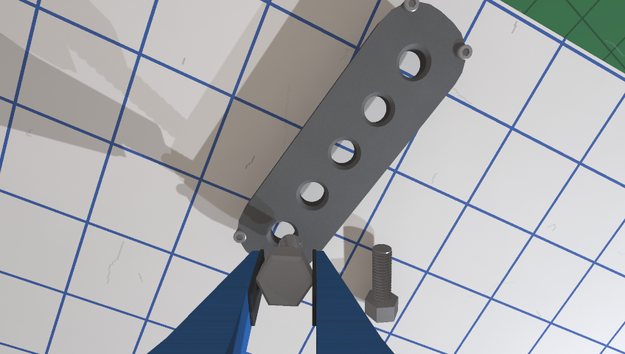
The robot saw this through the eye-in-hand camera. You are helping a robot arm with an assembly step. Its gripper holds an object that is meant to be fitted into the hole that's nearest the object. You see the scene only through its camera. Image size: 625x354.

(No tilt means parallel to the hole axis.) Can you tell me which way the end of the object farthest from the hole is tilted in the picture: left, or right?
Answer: Left
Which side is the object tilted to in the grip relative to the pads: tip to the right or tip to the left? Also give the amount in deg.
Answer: Left, 2.0°
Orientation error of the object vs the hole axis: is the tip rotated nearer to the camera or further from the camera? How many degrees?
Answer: Further, 9.3°
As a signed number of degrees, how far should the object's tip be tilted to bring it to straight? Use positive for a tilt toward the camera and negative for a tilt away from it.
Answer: +9.3°
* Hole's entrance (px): [282, 234]
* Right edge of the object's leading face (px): [301, 245]
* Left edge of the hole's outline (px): [270, 233]
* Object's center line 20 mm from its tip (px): [287, 261]
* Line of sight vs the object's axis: 16.9°
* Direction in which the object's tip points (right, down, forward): [-0.04, -0.08, 1.00]
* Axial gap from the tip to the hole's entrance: 7.1 mm
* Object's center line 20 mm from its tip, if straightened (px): [288, 269]
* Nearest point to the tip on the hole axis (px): [281, 241]
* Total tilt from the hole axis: 9.5°
